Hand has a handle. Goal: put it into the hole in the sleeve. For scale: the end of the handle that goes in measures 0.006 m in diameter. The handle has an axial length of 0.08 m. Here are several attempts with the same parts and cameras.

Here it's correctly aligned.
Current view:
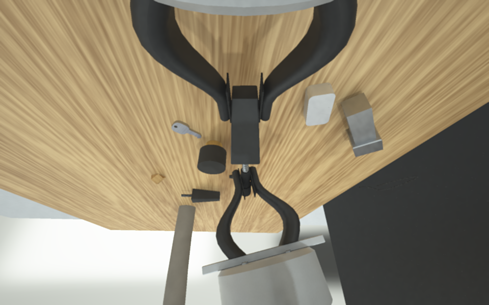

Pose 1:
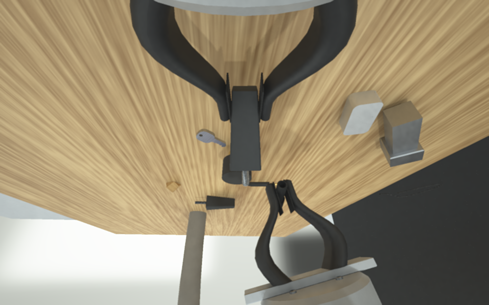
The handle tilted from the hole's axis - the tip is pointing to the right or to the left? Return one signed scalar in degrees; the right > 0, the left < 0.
3.1
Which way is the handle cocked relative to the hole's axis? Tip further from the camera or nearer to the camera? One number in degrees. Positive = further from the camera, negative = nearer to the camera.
-16.0
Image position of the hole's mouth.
(282, 184)
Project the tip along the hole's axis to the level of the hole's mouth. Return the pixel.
(245, 184)
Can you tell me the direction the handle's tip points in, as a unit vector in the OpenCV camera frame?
[0.00, 0.84, 0.54]

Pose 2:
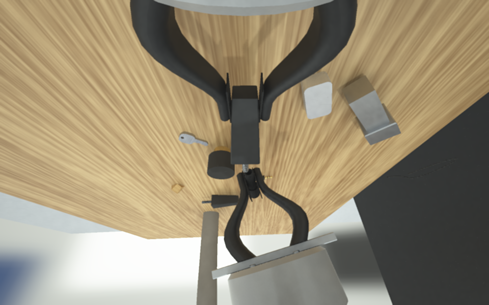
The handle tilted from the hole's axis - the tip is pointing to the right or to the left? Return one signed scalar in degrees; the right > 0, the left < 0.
-9.6
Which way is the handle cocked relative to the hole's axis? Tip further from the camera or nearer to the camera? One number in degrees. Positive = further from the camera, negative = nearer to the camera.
2.9
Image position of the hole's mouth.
(248, 172)
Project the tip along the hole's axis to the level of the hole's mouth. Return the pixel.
(245, 171)
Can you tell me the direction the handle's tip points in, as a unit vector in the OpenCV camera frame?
[0.00, 0.66, 0.75]

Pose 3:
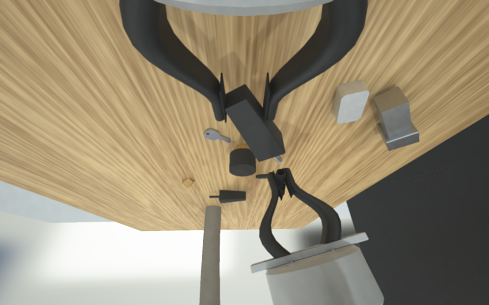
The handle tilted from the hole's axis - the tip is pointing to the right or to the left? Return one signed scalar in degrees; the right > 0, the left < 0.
21.7
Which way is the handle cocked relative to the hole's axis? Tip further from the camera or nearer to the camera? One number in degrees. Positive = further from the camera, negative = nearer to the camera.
8.5
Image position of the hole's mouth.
(280, 172)
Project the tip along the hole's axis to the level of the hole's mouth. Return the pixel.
(279, 169)
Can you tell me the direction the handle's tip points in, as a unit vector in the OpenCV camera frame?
[0.48, 0.51, 0.72]
